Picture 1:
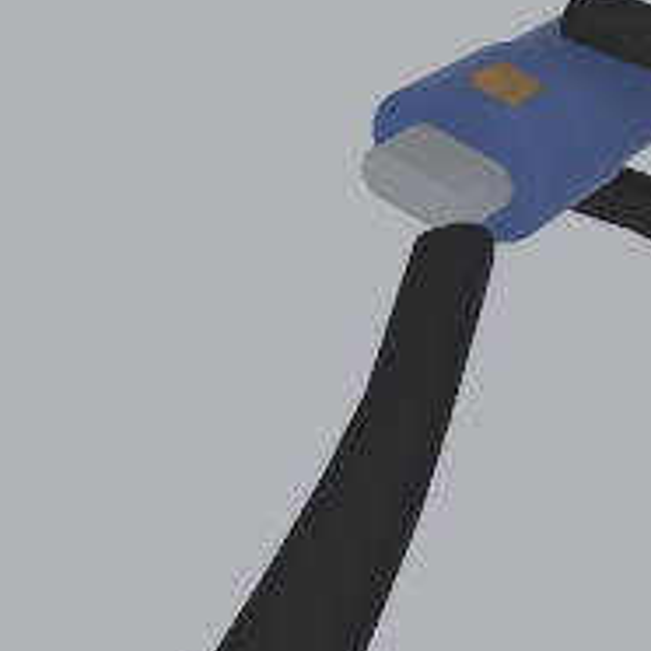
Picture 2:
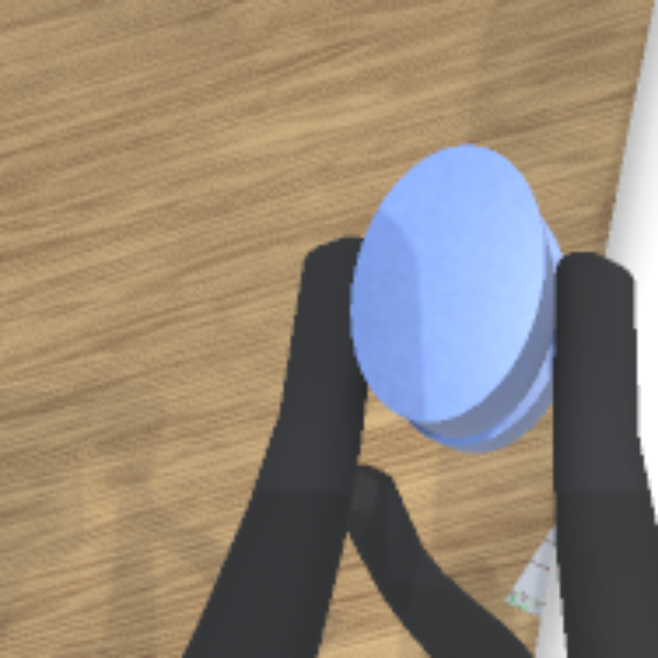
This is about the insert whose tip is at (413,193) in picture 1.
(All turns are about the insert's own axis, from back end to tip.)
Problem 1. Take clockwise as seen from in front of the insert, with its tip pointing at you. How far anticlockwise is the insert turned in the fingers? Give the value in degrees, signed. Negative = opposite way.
10.2

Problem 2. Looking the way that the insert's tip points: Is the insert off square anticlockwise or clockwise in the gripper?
Clockwise

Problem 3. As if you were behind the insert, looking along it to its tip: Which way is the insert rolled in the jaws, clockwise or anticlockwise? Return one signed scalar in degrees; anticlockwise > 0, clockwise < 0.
-10.2
